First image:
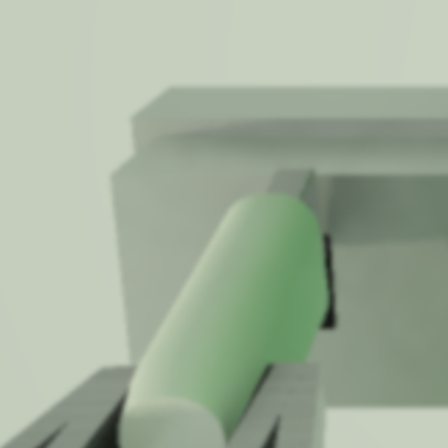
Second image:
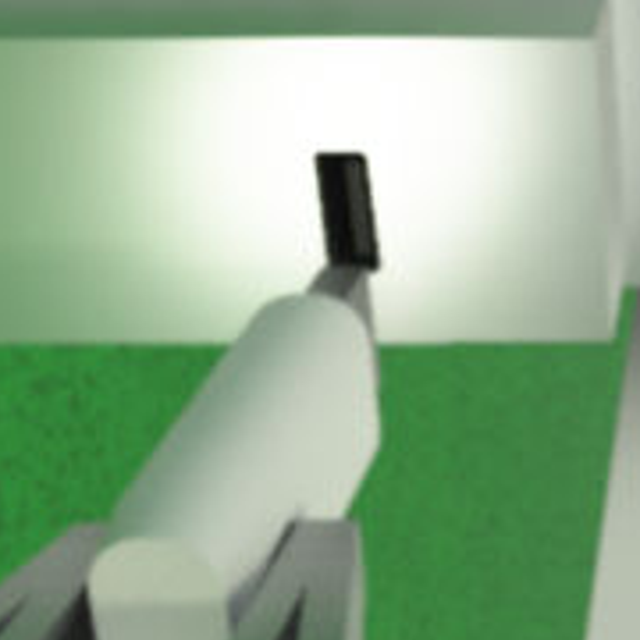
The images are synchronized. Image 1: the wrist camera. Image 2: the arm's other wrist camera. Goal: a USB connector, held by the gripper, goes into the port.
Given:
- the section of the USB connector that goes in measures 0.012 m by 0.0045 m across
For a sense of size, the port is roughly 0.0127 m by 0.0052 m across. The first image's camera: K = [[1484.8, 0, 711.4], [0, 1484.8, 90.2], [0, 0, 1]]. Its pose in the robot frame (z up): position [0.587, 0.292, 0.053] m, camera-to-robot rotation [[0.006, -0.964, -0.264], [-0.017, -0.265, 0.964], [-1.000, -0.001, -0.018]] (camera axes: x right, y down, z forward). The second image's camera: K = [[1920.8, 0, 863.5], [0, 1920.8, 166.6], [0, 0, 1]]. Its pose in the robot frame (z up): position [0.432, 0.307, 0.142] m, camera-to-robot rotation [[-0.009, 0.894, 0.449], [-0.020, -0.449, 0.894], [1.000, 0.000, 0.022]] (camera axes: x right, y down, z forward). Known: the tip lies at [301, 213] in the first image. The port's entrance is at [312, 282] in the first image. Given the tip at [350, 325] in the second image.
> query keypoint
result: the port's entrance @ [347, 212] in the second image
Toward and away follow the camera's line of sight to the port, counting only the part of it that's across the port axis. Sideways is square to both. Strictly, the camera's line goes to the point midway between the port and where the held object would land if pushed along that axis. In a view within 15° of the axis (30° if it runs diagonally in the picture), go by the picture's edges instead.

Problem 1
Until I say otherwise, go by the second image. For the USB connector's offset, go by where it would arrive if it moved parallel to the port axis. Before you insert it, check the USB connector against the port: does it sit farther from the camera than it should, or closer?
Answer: Farther

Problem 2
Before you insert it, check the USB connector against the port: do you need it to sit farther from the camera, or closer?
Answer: Closer

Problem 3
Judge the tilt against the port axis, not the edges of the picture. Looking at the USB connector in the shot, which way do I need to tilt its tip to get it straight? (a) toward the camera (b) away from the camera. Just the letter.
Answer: a

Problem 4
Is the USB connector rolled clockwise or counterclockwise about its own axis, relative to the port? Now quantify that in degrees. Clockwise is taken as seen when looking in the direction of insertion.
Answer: 1° counterclockwise

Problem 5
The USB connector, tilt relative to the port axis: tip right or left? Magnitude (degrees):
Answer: 4° right

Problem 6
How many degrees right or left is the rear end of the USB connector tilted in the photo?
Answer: 4° left.
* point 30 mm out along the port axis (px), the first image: [242, 394]
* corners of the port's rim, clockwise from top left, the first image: [287, 233], [330, 233], [337, 329], [294, 330]
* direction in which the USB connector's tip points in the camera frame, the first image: [-0.04, -0.38, 0.93]
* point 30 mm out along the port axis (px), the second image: [261, 394]
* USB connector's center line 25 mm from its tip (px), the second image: [272, 456]
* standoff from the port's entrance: 3.1 mm
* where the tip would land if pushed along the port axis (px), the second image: [358, 308]
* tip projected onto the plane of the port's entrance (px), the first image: [308, 204]
